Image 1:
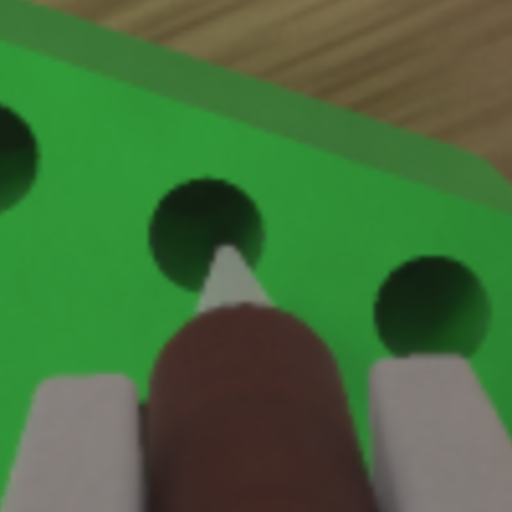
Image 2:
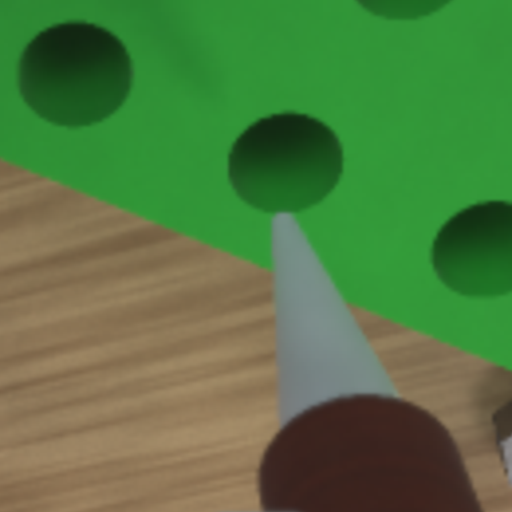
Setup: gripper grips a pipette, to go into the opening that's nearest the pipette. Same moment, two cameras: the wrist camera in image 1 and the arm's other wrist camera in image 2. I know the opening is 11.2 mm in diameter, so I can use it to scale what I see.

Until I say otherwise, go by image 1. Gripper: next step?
Tilt the pipette's back end 3° up in the image, pivoting on its tip. Shift the pipette 1.5 mm left. Then push it straight in.
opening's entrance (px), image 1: (206, 235)
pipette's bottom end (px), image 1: (227, 257)
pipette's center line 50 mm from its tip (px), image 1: (251, 442)
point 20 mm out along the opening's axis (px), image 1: (214, 280)
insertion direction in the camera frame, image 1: [0.01, -0.04, 1.00]
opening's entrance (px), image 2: (285, 164)
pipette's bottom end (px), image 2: (283, 222)
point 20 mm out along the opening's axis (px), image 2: (311, 268)
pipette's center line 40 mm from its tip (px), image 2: (357, 472)
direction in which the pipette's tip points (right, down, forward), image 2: [0.08, -0.45, 0.89]
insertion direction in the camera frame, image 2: [0.09, -0.49, 0.87]
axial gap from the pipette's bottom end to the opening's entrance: 11.5 mm
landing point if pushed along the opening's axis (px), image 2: (269, 165)
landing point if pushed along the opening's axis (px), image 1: (221, 233)

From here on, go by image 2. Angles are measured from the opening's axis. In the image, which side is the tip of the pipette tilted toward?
Left
